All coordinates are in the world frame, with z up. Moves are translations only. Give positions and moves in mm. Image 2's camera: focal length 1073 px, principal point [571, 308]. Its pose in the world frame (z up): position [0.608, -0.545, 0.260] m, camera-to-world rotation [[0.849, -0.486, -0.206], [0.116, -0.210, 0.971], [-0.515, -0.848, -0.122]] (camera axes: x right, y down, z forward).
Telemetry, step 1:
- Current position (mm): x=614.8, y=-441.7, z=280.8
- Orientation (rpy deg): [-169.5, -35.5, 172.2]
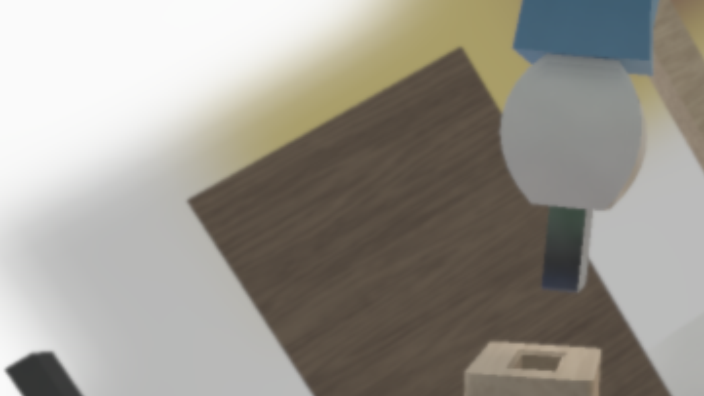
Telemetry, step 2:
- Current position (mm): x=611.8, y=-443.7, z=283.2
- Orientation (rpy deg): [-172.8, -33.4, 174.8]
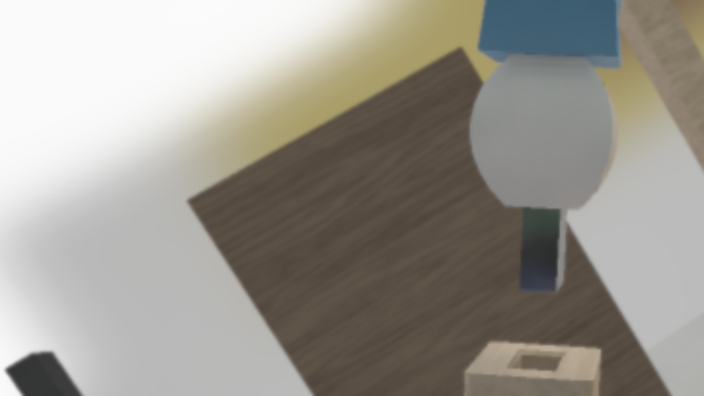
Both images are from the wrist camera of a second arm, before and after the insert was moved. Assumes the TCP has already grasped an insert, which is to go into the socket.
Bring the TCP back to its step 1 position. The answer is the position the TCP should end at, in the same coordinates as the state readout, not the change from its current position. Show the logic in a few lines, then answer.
Now at x=611.8, y=-443.7, z=283.2
Move by x=3.0, y=2.0, z=-2.4
x: 611.8 + 3.0 = 614.8
y: -443.7 + 2.0 = -441.7
z: 283.2 - 2.4 = 280.8
=> x=614.8, y=-441.7, z=280.8
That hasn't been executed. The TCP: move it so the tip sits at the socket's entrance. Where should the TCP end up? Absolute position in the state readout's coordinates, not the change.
x=607.8, y=-444.1, z=277.4
